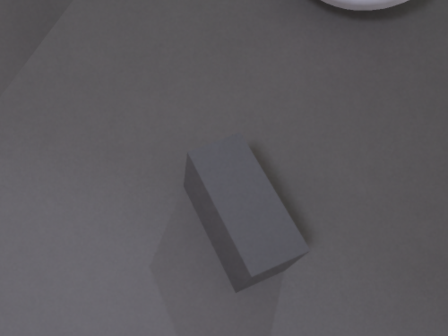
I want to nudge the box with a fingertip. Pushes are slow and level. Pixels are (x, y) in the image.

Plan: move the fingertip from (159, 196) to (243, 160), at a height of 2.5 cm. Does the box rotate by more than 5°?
Yes.
